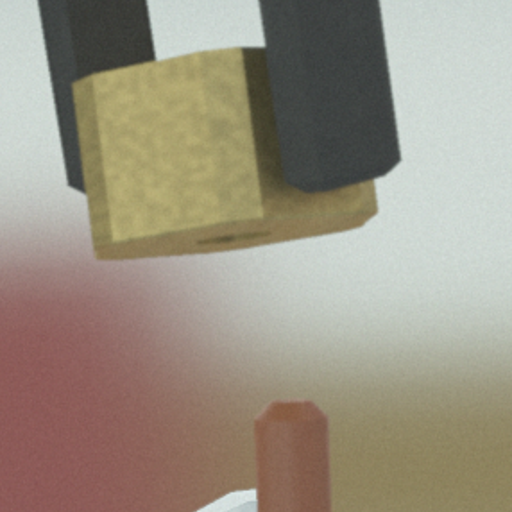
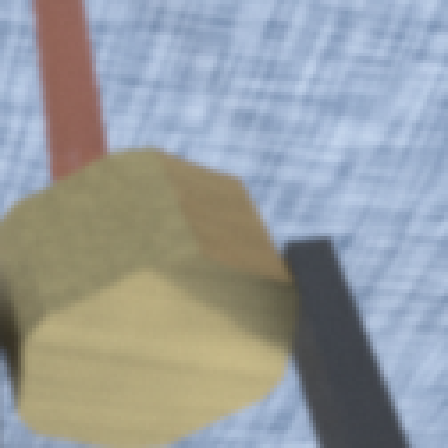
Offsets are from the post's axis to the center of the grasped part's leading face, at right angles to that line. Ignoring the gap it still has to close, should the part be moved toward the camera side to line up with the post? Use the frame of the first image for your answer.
No

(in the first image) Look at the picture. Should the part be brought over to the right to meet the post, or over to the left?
right

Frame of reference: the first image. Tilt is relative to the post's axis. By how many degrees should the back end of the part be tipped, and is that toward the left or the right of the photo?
6°, toward the right.

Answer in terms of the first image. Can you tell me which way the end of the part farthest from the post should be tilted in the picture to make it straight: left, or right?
Right

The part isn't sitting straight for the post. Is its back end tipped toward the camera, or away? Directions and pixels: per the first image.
Away

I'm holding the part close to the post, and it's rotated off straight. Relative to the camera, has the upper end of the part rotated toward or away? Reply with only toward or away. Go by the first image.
away
